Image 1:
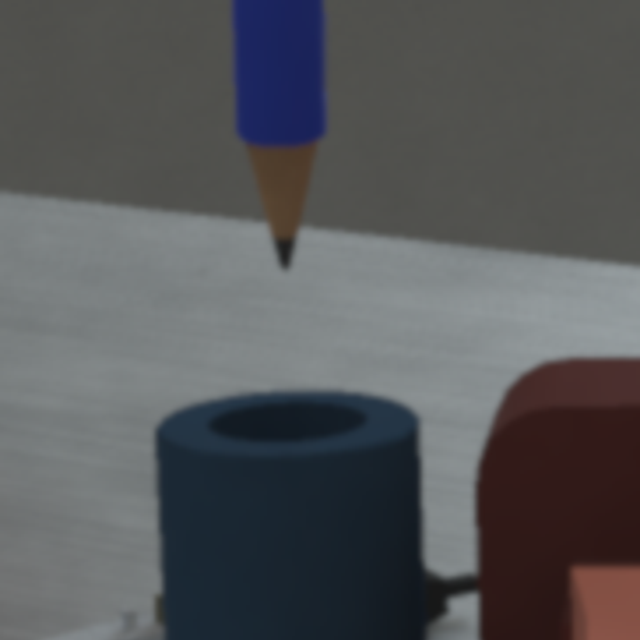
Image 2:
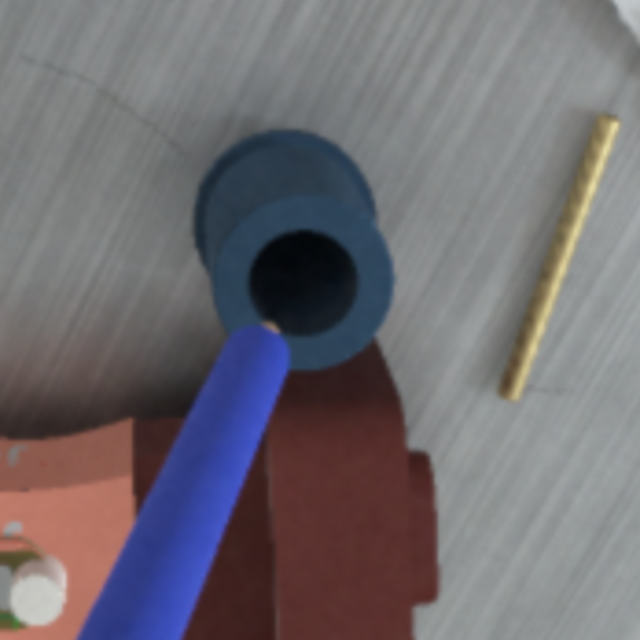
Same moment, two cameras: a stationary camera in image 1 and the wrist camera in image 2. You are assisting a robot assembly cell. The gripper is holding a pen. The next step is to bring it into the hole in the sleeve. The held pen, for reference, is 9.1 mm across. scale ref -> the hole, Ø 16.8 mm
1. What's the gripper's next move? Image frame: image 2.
Tilt the pen's tail end 11 degrees to the right and 3 degrees toward the top of the picture, pivoting on its leading end. Shift the pen 6 mm to the right. Then slide it straight in.
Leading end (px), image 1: x=285, y=268
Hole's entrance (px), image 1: x=287, y=421
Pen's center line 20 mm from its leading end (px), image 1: x=280, y=84
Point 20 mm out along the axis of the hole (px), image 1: x=279, y=233
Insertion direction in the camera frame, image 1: [0.03, 0.98, 0.19]
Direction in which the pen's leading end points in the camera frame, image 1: [0.00, 0.93, 0.38]
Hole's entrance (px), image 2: x=302, y=283
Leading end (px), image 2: x=271, y=323
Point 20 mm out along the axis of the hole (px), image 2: x=313, y=316
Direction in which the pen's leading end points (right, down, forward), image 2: [0.25, -0.30, 0.92]
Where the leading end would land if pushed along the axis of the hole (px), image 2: x=264, y=294
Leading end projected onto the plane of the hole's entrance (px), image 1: x=292, y=436
